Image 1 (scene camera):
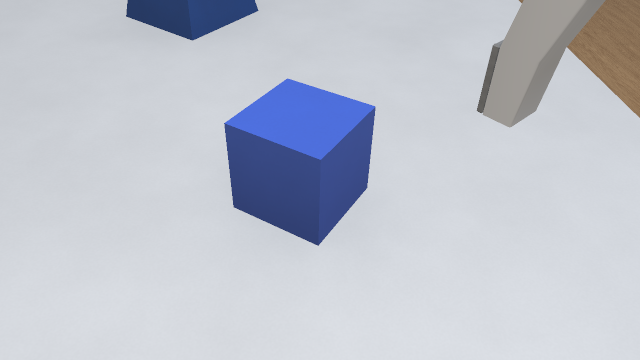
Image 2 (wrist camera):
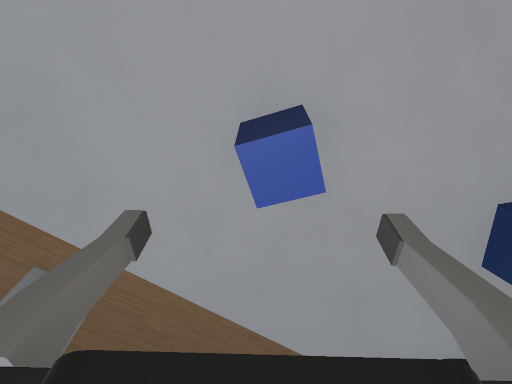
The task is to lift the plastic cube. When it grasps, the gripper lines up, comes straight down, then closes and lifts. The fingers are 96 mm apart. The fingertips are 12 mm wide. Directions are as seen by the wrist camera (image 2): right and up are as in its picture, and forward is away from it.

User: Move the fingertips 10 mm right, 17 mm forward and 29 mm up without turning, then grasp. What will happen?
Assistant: It's held firmly, and lifts cleanly.
